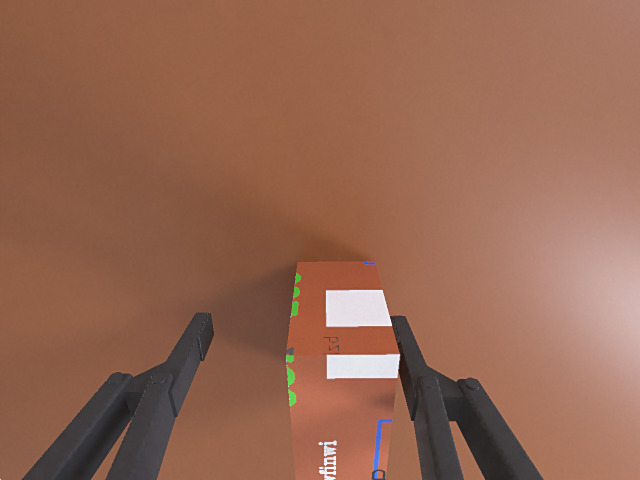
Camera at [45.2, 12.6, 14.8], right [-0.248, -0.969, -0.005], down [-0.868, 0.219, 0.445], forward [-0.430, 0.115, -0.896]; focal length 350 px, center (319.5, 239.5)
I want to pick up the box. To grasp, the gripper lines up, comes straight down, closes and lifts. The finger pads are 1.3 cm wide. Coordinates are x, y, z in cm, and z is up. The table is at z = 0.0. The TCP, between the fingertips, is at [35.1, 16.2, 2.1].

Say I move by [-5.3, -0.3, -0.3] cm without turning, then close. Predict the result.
It's held firmly, and lifts cleanly.

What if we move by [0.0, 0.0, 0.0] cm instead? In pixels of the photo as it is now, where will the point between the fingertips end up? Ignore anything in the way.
[300, 325]

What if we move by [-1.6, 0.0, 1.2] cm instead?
[308, 368]

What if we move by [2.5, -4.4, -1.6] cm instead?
[380, 241]
